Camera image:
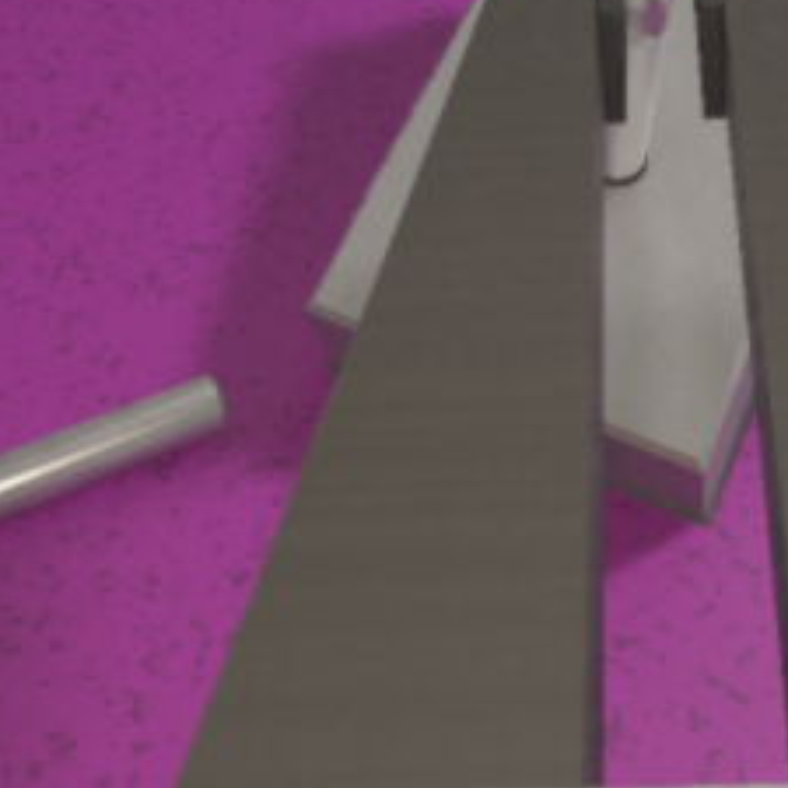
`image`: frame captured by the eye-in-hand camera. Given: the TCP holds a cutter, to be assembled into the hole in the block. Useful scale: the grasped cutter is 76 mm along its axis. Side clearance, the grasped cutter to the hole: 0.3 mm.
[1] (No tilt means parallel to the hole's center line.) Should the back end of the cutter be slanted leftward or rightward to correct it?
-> It should be slanted leftward.
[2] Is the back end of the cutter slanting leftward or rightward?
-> It slants rightward.
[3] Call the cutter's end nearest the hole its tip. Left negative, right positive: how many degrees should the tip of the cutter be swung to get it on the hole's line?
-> 7°
